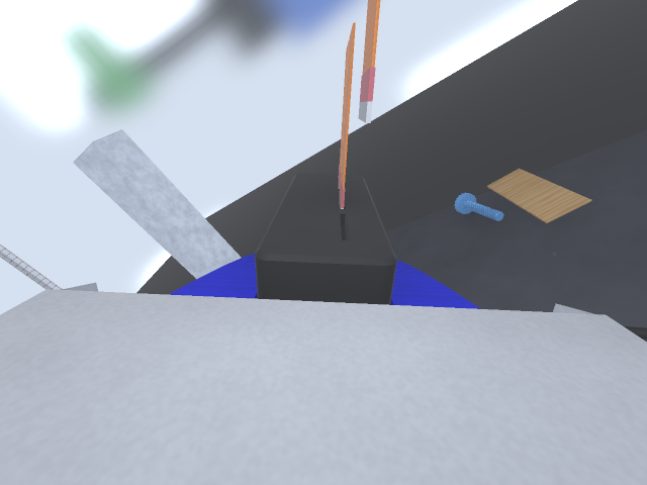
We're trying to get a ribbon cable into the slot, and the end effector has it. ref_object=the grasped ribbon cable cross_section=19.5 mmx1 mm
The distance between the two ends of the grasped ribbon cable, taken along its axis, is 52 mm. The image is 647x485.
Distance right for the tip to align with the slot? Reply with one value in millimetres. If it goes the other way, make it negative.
-3.0

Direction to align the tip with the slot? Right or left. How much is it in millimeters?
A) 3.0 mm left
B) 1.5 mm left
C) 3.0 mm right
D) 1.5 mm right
A
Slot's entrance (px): (343, 224)
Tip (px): (363, 120)
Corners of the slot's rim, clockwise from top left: (340, 212), (345, 212), (348, 240), (341, 239)
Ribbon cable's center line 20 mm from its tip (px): (372, 16)
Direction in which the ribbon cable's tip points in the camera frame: [-0.03, 0.91, 0.42]
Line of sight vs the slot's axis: 68 deg
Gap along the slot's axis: 26.6 mm
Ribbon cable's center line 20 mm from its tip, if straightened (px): (372, 16)
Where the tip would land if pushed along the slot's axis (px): (354, 225)
